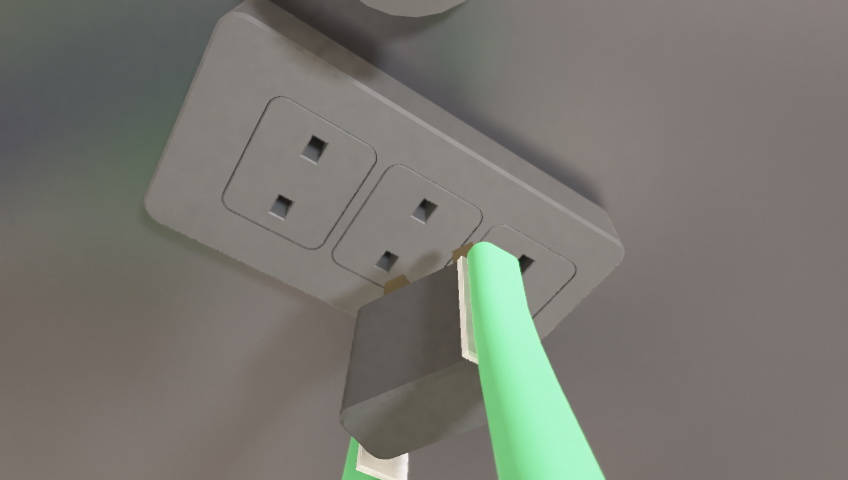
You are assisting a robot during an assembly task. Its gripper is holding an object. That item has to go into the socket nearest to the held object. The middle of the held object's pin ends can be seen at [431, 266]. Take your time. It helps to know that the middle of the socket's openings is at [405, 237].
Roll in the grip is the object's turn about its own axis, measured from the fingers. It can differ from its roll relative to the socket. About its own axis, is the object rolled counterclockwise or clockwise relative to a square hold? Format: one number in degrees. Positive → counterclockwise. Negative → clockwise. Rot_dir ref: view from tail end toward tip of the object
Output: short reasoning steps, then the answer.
Across its tip, its midline runs from [388, 286] to [475, 245]
Square in the fingers, that would run from [405, 299] to [459, 230]
So it's rolled about 27° clockwise
Answer: -27
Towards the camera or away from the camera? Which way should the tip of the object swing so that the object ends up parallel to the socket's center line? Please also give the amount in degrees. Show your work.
If it were straight, the object would be seen about 36° from end-on
It's seen about 35° from end-on
Its tail end leans 36 - 35 = 1° towards the camera, so its tip points away from the camera
Answer: 1° towards
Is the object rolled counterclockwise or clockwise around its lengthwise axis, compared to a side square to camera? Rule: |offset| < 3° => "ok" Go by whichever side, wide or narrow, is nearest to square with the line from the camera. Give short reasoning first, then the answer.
Across its tip, its midline runs from [388, 286] to [475, 245]
Square to the camera, that would run from [381, 266] to [481, 266]
So it's rolled about 30° counterclockwise
Answer: Counterclockwise
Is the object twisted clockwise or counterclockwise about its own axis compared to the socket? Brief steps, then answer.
Across its tip, its midline runs from [388, 286] to [475, 245]
Matched to the socket, that would run from [405, 299] to [459, 230]
So it's rolled about 27° clockwise
Answer: Clockwise
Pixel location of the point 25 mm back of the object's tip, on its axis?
[430, 325]
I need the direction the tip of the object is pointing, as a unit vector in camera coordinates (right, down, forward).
[0.01, -0.54, 0.84]
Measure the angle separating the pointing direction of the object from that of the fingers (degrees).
1
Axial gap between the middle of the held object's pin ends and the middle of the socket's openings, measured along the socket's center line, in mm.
16.1 mm
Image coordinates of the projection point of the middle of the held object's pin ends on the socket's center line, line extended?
[402, 268]
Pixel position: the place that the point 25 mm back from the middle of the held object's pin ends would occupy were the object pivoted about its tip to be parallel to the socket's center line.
[430, 326]
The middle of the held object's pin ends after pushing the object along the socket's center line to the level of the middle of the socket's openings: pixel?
[431, 235]
